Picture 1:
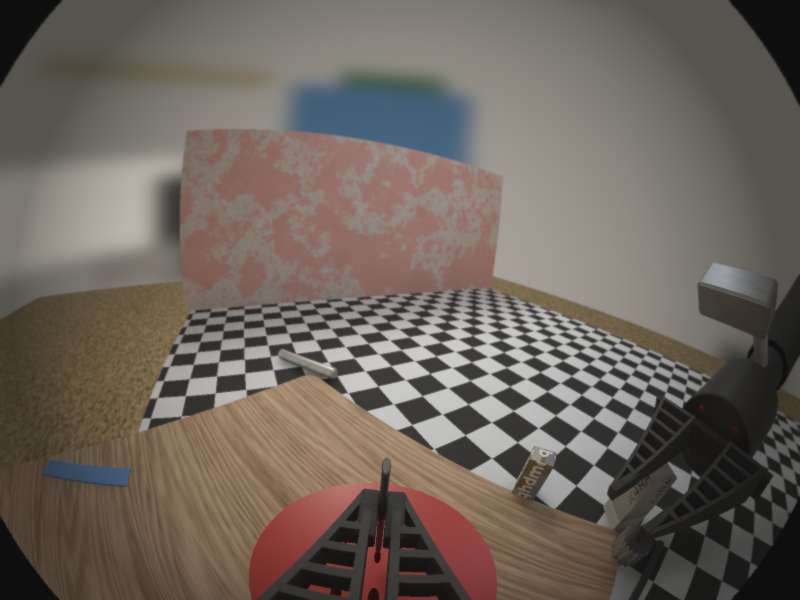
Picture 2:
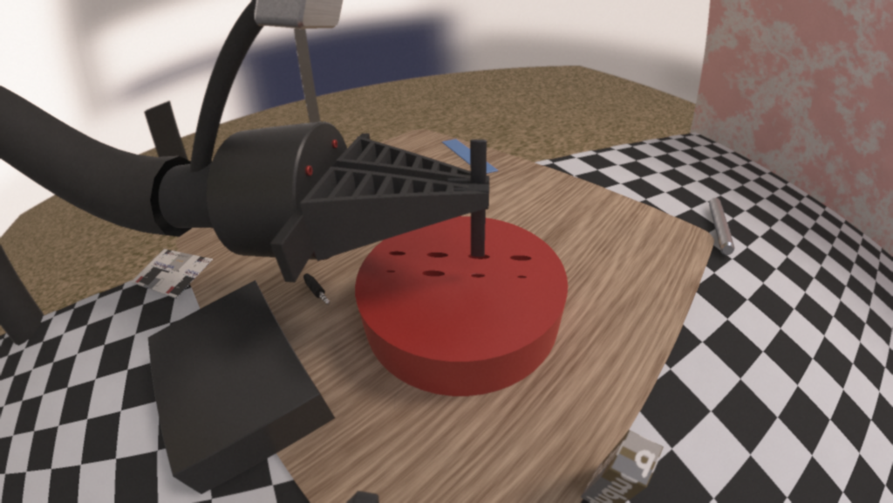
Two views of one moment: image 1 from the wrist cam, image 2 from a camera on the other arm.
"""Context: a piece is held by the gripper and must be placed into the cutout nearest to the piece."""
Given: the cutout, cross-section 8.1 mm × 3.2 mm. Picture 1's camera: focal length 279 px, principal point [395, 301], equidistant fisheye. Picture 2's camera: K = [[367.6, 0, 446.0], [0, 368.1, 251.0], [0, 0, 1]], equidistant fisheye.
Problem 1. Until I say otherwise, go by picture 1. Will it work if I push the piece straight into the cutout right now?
Yes. It's lined up and straight, so slide it straight in.

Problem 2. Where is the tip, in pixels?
[378, 547]

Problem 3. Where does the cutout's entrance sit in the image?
[377, 556]

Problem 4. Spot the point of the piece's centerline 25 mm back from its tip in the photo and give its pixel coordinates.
[380, 525]

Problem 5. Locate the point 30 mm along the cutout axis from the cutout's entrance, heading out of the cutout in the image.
[379, 534]

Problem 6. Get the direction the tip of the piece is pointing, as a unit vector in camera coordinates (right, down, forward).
[-0.08, 0.96, 0.28]

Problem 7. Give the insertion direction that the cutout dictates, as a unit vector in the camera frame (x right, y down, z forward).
[-0.07, 0.96, 0.28]

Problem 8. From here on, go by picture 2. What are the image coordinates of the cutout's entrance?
[477, 275]

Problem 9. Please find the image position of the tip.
[477, 255]

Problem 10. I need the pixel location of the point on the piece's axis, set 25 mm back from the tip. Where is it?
[478, 218]

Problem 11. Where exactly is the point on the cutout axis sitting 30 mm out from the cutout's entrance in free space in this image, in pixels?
[477, 232]

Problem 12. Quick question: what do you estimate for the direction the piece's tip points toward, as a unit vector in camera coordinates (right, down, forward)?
[0.04, 0.79, 0.61]

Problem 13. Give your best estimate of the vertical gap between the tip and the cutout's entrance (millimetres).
14.5

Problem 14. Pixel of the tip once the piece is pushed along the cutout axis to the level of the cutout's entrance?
[477, 275]

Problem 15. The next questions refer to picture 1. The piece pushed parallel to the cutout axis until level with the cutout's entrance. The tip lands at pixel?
[377, 556]
